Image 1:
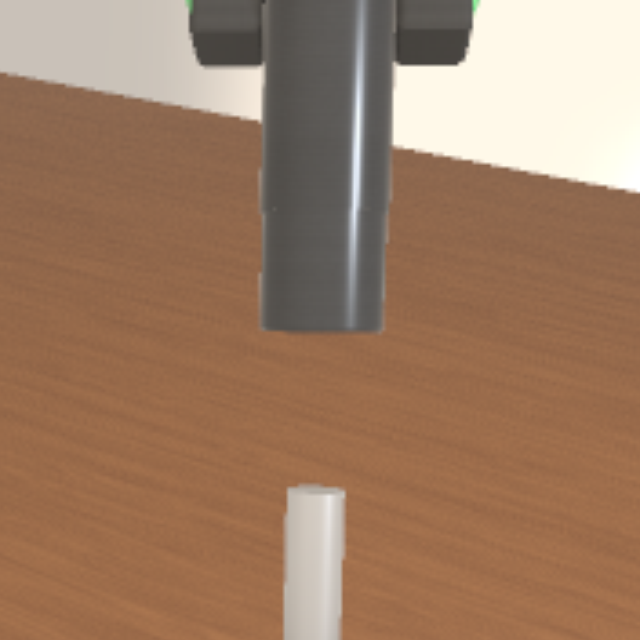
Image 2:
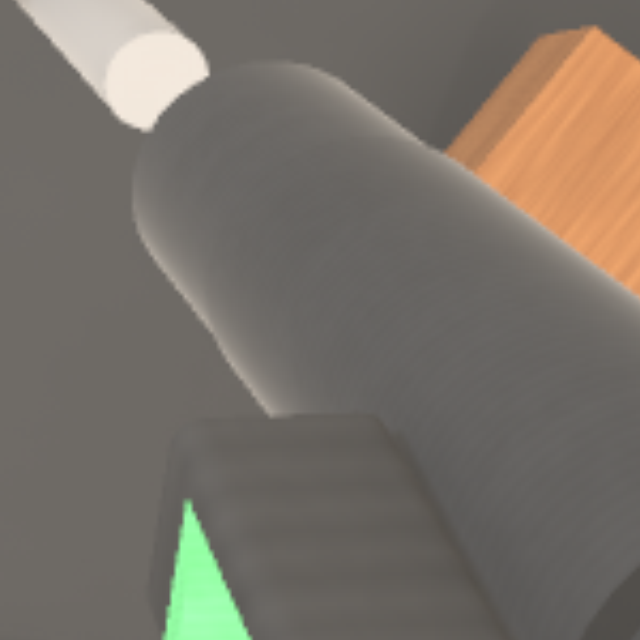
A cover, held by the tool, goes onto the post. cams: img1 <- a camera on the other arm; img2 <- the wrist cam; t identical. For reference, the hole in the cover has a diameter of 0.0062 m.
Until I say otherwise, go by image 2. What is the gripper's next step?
It's lined up and straight, so guide it straight on.
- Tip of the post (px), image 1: (315, 490)
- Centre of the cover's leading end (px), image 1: (321, 331)
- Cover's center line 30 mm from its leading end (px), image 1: (329, 18)
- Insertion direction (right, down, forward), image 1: [-0.02, 1.00, 0.09]
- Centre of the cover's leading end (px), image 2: (257, 181)
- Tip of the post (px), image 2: (156, 81)
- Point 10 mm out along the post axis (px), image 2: (217, 142)
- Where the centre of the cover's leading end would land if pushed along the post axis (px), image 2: (155, 78)
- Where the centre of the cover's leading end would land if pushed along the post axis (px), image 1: (316, 490)
